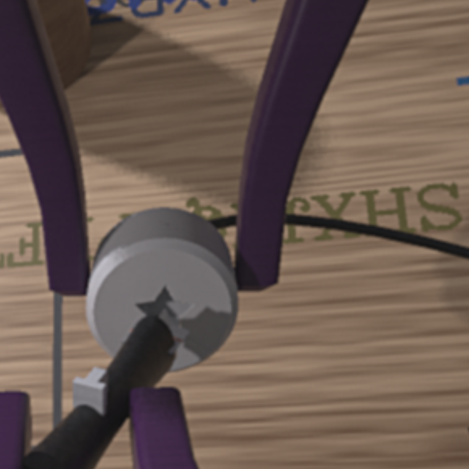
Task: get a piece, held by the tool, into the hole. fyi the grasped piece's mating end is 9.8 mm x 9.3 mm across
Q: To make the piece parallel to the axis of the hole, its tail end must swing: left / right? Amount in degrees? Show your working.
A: Tip at (163, 332)
30 mm back along its center line: (94, 424)
If it were straight, that would be at (164, 435)
The difference has a component of 70.3 px left
At about 6.61 px/mm, that's 70.3 / 6.61 = 10.6 mm
Its tail end leans asin(10.6 / 30) = 21° that way, so its tip points right
So: right, 21°

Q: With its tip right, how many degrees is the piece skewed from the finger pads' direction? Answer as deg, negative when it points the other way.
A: 27
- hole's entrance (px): (163, 313)
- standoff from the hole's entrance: 7.3 mm
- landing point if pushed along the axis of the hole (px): (163, 313)
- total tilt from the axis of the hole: 21°
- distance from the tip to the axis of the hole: 0.0 mm
